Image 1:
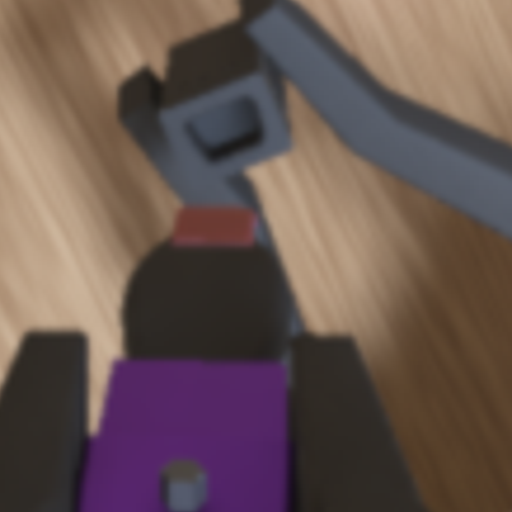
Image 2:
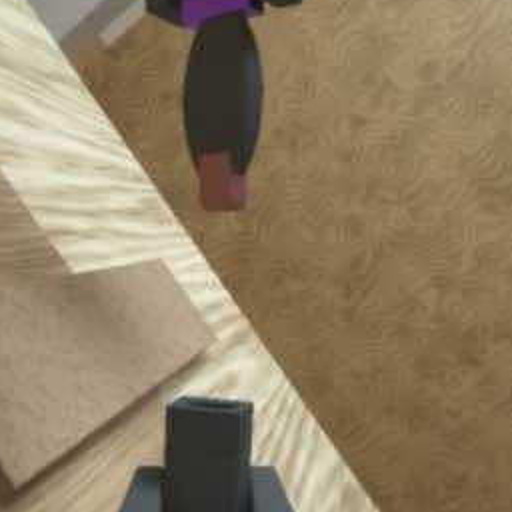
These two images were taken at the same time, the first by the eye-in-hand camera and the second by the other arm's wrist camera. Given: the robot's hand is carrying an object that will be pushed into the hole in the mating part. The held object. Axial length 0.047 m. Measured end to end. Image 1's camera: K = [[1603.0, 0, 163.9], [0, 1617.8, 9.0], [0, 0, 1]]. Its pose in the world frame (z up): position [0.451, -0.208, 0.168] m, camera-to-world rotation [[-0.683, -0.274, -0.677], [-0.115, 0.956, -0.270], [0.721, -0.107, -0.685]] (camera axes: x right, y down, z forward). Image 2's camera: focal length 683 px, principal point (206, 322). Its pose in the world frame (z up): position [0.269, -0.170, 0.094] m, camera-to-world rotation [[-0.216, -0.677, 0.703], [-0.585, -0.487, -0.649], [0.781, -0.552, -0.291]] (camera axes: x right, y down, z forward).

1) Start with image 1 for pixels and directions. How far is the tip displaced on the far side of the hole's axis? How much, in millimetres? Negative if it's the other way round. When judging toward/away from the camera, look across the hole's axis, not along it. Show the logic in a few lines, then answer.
Image 1: tip at (215, 225), hole at (226, 131)
Image 2: tip at (221, 210), hole at (211, 403)
Let g be the gap along the axis, d the offset away from image 1's camera, and s the offset to the right in image 1
s ≈ -1.0 mm
In image 1 it looks 7.8 mm out along the axis: 0.33 g + 0.94 d + 0.01 s = 7.8
In image 2 it looks 28.2 mm out along the axis: 0.98 g - 0.16 d - 0.12 s = 28.2
Solving: g = 28.4 mm, d = -1.7 mm
So: -1.7
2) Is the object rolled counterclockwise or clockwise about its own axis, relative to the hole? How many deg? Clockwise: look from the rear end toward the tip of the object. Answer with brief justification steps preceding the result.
Across its tip, its midline runs from (185, 224) to (246, 225)
Matched to the hole, that would run from (188, 235) to (243, 214)
So it's rolled about 23° clockwise
So: 23° clockwise
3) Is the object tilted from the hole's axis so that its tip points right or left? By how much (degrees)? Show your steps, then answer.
Tip at (215, 225)
30 mm back along its center line: (196, 407)
If it were straight, that would be at (214, 401)
The difference has a component of 17.5 px left
At about 14.91 px/mm, that's 17.5 / 14.91 = 1.2 mm
Its rear end leans asin(1.2 / 30) = 2° that way, so its tip points right
So: 2° right
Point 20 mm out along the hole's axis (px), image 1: (227, 206)
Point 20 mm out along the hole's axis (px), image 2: (217, 268)
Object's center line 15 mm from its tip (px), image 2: (221, 106)
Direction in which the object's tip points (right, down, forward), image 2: [0.00, 1.00, 0.07]
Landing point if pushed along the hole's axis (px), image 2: (213, 401)
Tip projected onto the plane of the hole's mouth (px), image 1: (216, 115)
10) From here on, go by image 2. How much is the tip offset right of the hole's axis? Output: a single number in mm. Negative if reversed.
0.3
